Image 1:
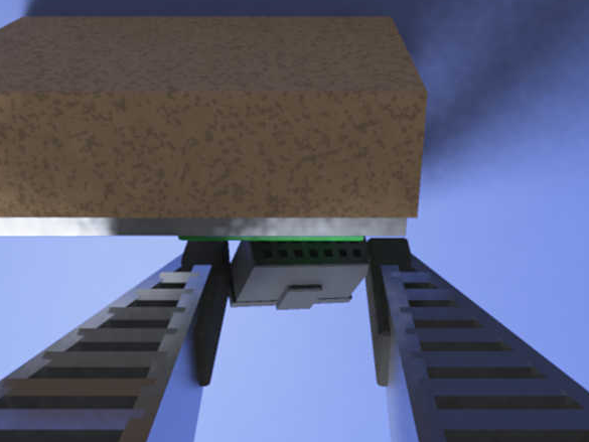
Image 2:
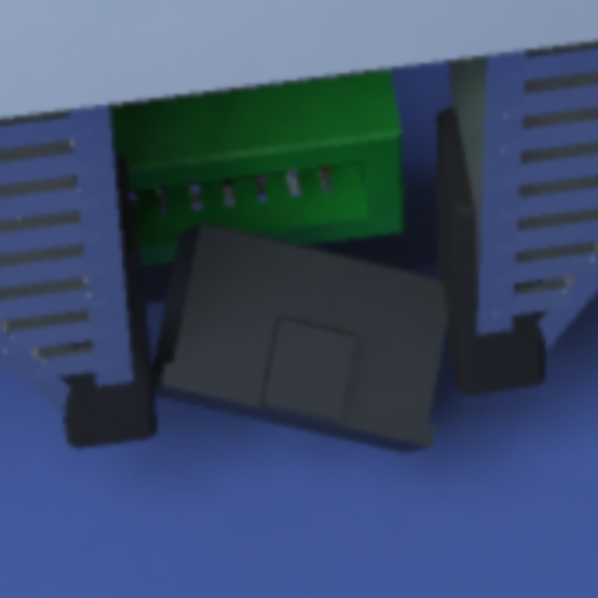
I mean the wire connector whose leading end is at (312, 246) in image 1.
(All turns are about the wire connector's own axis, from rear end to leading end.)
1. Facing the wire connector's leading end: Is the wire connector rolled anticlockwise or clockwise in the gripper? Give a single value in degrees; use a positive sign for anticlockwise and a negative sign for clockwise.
12.7
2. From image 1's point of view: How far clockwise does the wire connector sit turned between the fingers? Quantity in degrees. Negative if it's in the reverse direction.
-12.7
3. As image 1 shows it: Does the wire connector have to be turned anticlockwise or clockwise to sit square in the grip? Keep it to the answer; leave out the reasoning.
Clockwise
